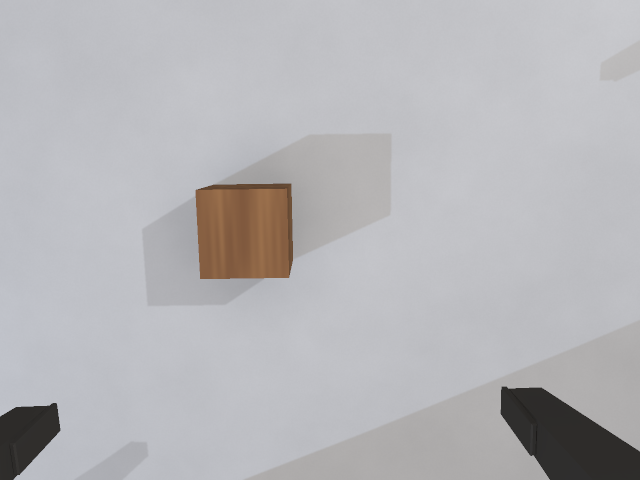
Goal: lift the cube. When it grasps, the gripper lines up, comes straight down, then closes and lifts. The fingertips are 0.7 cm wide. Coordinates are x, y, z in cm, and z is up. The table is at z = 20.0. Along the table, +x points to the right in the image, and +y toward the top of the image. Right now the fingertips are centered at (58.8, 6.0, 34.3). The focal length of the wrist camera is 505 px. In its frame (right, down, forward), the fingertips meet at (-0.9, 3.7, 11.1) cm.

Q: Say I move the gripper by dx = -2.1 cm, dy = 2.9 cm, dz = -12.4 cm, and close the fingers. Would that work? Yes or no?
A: Yes

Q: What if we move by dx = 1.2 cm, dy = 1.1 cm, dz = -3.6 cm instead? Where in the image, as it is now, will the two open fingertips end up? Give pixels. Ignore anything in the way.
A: (161, 315) and (498, 303)

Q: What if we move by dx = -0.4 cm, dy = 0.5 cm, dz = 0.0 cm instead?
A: (40, 395) and (484, 378)

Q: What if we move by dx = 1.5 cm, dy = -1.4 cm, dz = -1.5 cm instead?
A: (153, 436) and (535, 421)

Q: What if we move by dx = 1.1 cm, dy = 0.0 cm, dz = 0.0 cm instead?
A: (107, 416) and (548, 399)
